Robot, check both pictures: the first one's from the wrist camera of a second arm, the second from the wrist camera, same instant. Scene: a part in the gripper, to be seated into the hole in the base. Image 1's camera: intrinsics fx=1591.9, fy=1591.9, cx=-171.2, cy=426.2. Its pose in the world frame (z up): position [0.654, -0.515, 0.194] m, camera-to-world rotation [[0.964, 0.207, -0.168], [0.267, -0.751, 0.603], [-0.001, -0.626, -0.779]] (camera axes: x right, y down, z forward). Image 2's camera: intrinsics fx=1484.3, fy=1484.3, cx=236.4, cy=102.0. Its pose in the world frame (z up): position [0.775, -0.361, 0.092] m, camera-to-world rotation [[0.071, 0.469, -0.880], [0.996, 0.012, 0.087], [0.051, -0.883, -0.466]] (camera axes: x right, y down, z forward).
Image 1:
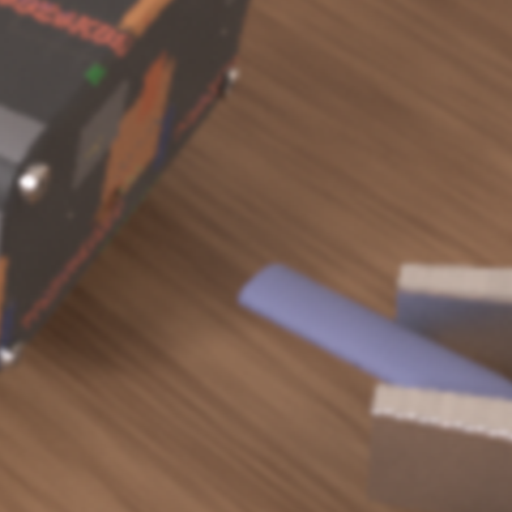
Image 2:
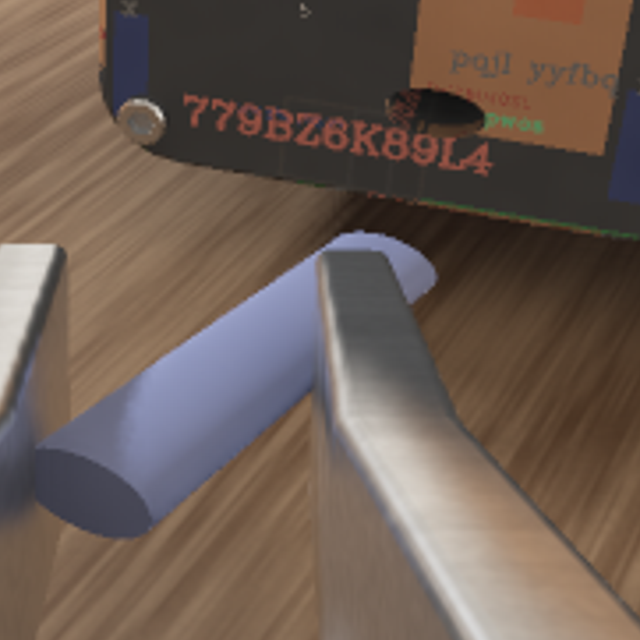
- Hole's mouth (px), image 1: (107, 207)
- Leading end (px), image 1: (260, 284)
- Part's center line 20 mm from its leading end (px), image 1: (373, 343)
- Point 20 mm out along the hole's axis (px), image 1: (226, 258)
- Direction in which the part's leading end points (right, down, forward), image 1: [-0.63, -0.47, 0.61]
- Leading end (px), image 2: (382, 263)
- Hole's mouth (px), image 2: (435, 113)
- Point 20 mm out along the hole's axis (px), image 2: (405, 215)
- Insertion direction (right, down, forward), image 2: [0.24, -0.44, 0.86]
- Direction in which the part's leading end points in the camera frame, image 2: [0.49, -0.22, 0.85]
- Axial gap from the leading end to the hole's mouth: 26.3 mm
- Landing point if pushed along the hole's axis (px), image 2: (424, 122)
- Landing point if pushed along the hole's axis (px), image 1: (103, 216)
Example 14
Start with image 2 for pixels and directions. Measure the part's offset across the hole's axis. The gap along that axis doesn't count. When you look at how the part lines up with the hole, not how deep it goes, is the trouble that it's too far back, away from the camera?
Yes
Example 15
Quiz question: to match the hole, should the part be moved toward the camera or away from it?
Toward it
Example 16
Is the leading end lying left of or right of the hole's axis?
Left
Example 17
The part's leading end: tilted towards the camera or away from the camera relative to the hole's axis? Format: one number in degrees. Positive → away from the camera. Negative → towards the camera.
8
